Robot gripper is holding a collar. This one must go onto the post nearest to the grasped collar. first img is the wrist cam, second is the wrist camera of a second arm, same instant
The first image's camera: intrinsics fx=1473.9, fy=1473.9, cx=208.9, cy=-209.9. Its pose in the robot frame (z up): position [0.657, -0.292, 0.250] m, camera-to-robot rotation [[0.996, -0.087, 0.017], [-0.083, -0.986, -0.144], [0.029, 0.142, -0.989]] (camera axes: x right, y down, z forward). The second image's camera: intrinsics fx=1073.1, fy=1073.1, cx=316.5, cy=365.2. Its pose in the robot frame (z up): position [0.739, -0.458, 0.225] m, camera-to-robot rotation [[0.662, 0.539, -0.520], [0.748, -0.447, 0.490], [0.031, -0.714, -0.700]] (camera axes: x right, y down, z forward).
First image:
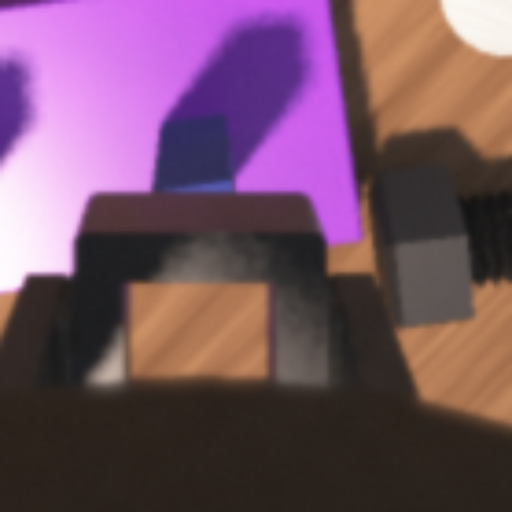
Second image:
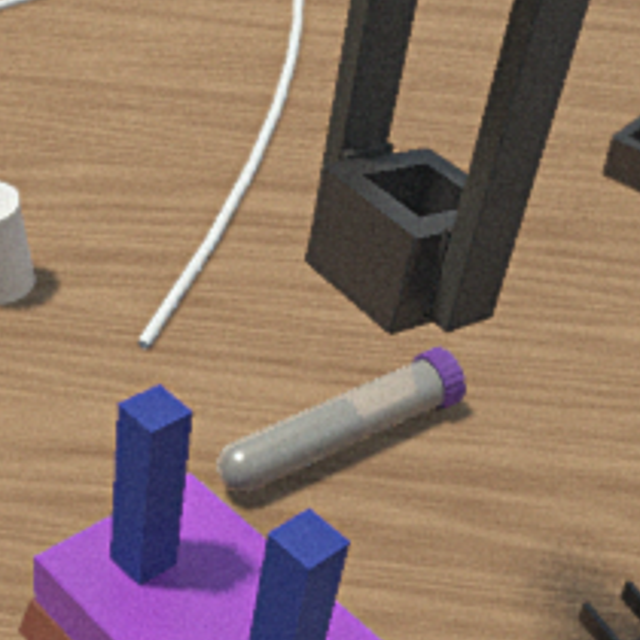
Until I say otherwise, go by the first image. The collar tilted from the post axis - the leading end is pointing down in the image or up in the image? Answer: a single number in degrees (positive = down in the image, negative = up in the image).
2
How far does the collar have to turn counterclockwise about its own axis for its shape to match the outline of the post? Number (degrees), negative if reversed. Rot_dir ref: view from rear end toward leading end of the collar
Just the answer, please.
8
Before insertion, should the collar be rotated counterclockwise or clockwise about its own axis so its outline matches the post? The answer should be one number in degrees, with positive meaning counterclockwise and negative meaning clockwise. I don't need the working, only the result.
8
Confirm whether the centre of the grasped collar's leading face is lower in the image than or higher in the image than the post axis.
higher
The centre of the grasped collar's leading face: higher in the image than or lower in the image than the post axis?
higher
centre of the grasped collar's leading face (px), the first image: [198, 307]
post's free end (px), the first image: [196, 227]
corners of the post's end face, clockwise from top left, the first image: [150, 192], [231, 180], [243, 262], [162, 274]
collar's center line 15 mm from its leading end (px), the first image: [199, 357]
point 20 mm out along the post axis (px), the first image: [196, 273]
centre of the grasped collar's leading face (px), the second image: [397, 283]
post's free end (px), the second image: [309, 537]
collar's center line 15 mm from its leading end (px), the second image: [420, 198]
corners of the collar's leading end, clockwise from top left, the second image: [300, 260], [404, 236], [493, 306], [389, 337]
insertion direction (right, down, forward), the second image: [-0.15, 0.78, 0.60]
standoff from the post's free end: 54 mm
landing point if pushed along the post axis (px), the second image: [340, 525]
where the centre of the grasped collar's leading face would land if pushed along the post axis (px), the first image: [199, 174]
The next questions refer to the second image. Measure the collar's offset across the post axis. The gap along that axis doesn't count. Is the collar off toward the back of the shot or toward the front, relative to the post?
Toward the back
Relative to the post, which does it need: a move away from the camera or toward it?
toward
